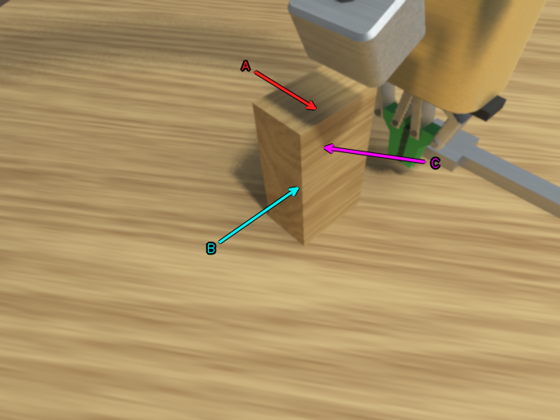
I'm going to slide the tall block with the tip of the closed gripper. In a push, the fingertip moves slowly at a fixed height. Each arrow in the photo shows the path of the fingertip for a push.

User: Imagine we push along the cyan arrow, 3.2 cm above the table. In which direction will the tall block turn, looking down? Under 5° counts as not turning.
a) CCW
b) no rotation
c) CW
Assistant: b
